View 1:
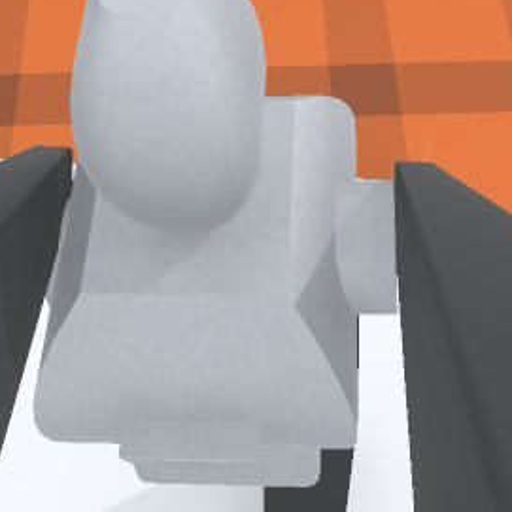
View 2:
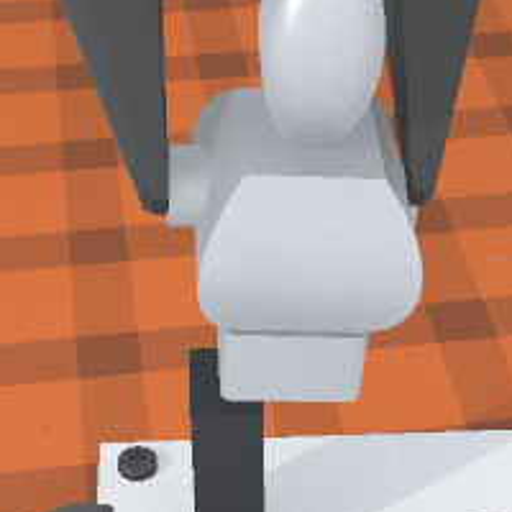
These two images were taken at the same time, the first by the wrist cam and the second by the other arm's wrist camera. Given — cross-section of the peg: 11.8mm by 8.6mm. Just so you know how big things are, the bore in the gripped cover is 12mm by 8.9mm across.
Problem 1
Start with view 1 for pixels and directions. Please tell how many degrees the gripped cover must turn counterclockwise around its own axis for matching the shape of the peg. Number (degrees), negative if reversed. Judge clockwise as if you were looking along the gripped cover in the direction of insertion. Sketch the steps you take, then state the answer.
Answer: Across its lower end, its midline runs from (147, 380) to (321, 383)
Matched to the peg, that would run from (147, 379) to (321, 384)
So it's rolled about 1° counterclockwise
Answer: -1
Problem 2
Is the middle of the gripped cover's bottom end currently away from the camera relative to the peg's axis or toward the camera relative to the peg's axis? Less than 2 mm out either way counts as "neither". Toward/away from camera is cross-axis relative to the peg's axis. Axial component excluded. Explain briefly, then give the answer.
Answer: View 1: lower end at (233, 382), peg at (313, 356)
View 2: lower end at (284, 348), peg at (225, 380)
Let g be the gap along the axis, d the offset away from view 1's camera, and s the offset to the right in view 1
s ≈ -7.4 mm
In view 1 it looks -2.9 mm out along the axis: 0.46 g + 0.88 d + 0.06 s = -2.9
In view 2 it looks 3.7 mm out along the axis: 0.74 g - 0.68 d - 0.03 s = 3.7
Solving: g = 1.4 mm, d = -3.5 mm
Answer: Toward
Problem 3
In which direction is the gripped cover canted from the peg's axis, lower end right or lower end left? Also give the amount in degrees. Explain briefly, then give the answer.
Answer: Lower end at (233, 382)
30 mm back along its center line: (194, 198)
If it were straight, that would be at (226, 196)
The difference has a component of 32.4 px left
At about 13.32 px/mm, that's 32.4 / 13.32 = 2.4 mm
Its rear end leans asin(2.4 / 30) = 5° that way, so its lower end points right
Answer: Right, 5°
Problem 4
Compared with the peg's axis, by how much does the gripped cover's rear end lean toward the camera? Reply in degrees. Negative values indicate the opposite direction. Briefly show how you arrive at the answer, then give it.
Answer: Lower end at (233, 382)
30 mm back along its center line: (194, 198)
If it were straight, that would be at (226, 196)
The difference has a component of 1.7 px toward the camera
At about 11.15 px/mm, that's 1.7 / 11.15 = 0.2 mm
Its rear end leans asin(0.2 / 30) = 0° that way
Answer: 0
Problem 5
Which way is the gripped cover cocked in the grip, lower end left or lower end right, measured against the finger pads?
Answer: Right
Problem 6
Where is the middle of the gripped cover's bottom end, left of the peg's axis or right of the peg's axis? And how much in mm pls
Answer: Left, 7.4 mm
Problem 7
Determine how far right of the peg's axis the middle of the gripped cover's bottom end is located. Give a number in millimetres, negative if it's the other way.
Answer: -7.4
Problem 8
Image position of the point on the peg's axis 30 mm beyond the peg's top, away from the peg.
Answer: (324, 171)
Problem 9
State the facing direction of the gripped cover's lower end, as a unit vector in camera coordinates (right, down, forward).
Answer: [0.10, 0.68, 0.72]
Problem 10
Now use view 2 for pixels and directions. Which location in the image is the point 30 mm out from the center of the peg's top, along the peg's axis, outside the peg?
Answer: (220, 172)
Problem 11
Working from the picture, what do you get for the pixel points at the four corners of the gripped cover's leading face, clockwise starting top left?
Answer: (215, 296), (343, 299), (359, 404), (220, 401)
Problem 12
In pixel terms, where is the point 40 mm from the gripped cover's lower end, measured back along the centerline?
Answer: (317, 56)
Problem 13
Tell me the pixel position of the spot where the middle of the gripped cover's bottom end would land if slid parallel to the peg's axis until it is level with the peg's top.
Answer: (284, 357)
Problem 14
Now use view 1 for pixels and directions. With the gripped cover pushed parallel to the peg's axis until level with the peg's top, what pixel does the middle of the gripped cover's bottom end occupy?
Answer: (234, 389)
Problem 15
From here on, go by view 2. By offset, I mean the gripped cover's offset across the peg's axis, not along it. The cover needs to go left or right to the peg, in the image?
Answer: Left
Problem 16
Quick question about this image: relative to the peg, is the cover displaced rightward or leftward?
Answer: It's displaced rightward.
